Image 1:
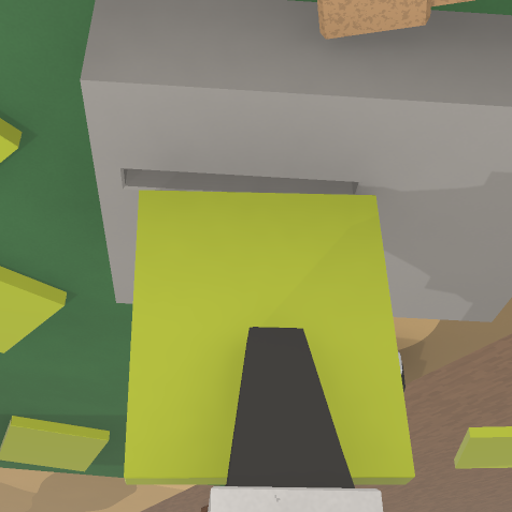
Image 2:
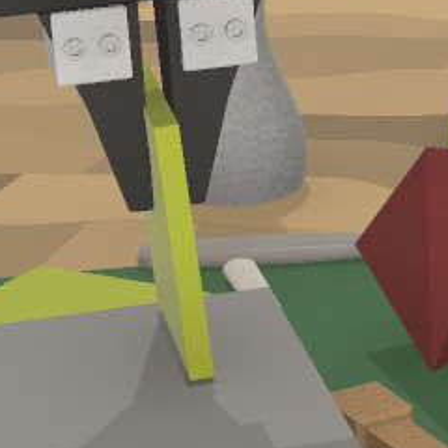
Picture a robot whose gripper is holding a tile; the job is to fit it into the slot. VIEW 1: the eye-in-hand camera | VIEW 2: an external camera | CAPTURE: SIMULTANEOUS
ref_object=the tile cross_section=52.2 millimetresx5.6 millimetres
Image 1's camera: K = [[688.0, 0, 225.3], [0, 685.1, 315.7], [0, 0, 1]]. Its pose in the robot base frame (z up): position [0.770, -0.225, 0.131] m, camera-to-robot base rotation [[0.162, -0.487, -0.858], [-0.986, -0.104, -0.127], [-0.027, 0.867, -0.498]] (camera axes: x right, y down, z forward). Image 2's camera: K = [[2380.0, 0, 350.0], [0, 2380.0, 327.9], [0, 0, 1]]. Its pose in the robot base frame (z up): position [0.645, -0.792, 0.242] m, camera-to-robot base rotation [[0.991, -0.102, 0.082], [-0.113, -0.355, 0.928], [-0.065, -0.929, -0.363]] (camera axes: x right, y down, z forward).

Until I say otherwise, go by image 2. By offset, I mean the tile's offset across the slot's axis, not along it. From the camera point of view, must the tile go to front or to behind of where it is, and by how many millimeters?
To behind, 3.7 mm
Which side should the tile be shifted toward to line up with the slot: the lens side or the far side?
the far side
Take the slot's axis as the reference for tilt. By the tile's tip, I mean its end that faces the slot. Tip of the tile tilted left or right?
Right
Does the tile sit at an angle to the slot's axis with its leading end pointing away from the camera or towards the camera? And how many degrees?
3 degrees away
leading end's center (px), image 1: (257, 199)
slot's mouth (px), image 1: (240, 185)
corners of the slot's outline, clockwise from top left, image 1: (123, 170), (359, 183), (353, 200), (125, 187)
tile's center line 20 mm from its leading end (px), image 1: (260, 276)
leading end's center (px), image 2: (184, 336)
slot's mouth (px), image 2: (183, 345)
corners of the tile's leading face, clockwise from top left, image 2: (157, 298), (179, 294), (214, 377), (190, 381)
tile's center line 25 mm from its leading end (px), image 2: (171, 242)
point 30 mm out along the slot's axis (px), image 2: (172, 230)
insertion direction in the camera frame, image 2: [0.07, 0.93, 0.36]
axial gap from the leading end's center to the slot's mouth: 0.0037 m
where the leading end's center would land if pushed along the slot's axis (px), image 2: (186, 350)
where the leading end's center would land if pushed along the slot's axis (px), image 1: (257, 186)
